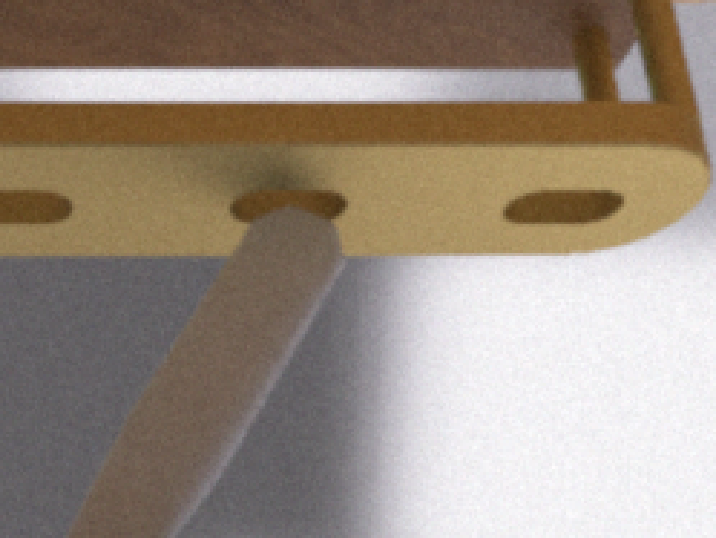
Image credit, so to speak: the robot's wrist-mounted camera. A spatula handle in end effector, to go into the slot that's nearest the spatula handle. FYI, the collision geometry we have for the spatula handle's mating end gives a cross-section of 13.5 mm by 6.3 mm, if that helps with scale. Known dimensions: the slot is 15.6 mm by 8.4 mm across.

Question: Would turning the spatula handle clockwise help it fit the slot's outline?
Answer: Yes.
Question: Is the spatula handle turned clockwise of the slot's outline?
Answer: No.
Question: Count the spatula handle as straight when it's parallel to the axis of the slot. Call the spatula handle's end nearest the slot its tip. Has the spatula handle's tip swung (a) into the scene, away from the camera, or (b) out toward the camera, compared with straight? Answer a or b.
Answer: a
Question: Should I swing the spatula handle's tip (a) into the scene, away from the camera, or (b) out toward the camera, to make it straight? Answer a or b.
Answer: b
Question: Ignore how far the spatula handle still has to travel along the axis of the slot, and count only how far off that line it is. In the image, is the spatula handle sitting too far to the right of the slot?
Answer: Yes
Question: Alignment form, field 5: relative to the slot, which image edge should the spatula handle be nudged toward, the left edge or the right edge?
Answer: Left edge
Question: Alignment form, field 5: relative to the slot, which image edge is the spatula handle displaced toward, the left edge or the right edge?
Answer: Right edge
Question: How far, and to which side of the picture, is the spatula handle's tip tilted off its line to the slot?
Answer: 30° to the right
